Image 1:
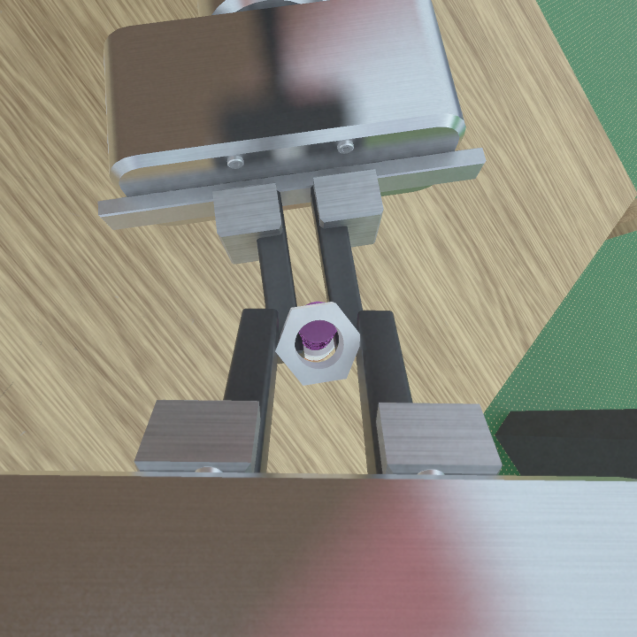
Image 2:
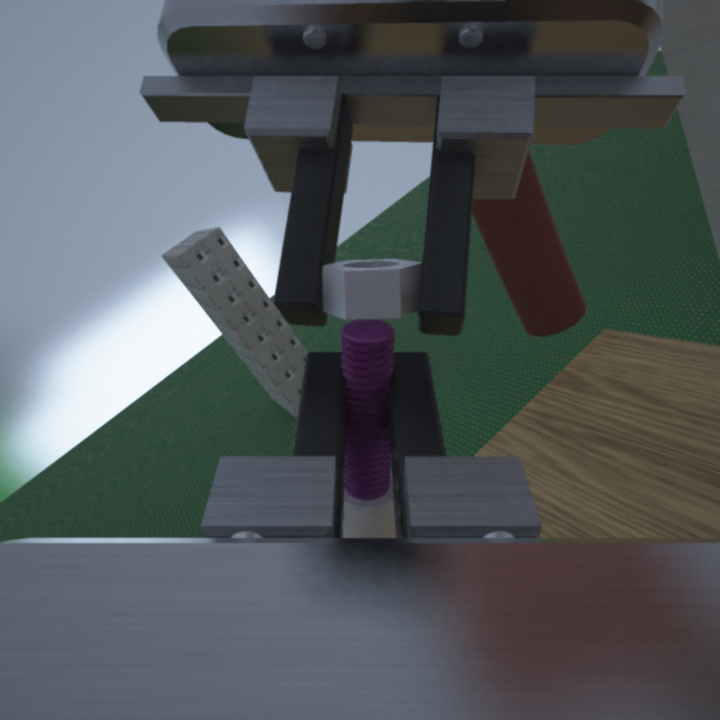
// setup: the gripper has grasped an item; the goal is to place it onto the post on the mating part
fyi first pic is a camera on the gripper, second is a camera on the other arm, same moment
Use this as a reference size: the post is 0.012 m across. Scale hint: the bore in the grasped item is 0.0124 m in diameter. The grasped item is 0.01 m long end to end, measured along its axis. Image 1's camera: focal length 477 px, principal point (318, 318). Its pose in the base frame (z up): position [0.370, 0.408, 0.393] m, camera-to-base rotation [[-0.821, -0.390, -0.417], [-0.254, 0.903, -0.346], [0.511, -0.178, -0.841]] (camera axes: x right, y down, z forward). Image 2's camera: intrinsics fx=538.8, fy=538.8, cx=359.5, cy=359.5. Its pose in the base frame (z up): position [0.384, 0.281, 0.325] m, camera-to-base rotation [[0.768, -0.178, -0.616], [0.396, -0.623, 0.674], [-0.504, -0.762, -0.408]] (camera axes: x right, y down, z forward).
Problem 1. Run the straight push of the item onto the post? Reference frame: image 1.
No. Swing the item's rear end 4° left and 11° up in the image, pivoting on its leading end. Shift the item 5.1 mm up in the image. Then slide it straight on.

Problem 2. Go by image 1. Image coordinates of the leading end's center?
(316, 339)

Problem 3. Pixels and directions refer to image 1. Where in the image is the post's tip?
(317, 322)

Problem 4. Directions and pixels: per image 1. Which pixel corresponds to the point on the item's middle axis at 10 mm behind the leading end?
(319, 344)

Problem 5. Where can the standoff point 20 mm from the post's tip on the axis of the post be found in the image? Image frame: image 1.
(318, 312)

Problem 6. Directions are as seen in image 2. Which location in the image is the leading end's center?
(372, 310)

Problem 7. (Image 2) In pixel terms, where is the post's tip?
(367, 328)

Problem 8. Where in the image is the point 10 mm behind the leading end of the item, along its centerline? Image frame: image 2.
(371, 265)

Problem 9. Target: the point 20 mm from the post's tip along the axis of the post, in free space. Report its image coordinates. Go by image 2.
(368, 236)

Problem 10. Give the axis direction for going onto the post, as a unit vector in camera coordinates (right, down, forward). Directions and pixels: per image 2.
[0.00, 0.88, 0.47]

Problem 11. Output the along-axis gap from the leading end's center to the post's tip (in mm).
2.1 mm

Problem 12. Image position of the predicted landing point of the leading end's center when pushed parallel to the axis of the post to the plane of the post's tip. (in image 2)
(372, 319)

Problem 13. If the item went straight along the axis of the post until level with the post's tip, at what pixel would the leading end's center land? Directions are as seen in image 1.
(316, 340)
